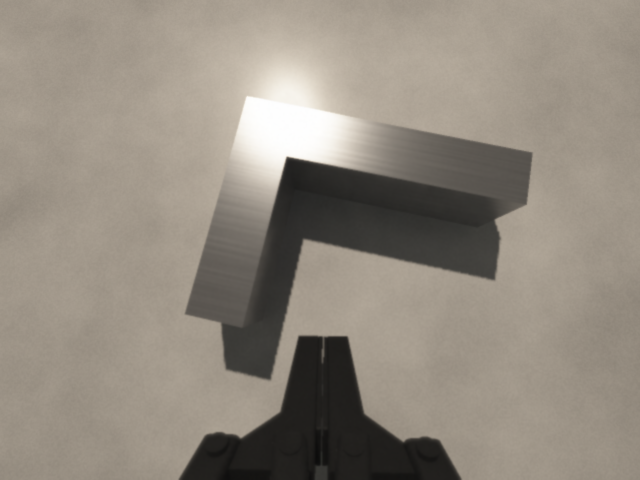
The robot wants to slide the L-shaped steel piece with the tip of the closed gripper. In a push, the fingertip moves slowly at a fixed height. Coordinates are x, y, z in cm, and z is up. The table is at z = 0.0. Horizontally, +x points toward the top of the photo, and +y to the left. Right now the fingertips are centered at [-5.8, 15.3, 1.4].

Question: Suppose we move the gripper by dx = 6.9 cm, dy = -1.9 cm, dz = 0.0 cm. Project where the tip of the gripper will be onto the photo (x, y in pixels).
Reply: [374, 154]

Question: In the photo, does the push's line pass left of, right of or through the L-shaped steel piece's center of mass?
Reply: Right of it

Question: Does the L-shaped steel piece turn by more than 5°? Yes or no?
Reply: Yes
